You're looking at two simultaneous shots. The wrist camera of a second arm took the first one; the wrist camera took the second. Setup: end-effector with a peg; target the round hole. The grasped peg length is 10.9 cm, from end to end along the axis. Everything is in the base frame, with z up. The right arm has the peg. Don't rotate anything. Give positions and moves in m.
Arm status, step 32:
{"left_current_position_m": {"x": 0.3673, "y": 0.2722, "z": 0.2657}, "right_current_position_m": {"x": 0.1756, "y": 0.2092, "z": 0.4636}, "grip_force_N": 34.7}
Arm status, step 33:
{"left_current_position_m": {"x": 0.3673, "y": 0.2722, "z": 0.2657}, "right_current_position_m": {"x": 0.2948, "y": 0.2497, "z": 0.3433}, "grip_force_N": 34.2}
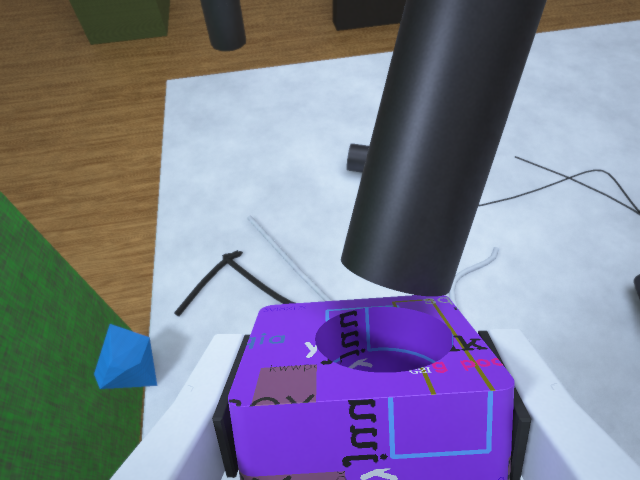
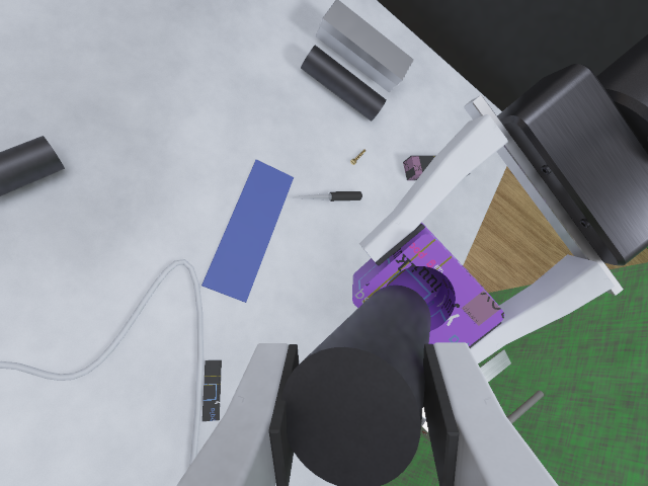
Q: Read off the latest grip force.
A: 34.2 N
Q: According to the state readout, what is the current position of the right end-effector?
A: {"x": 0.2948, "y": 0.2497, "z": 0.3433}
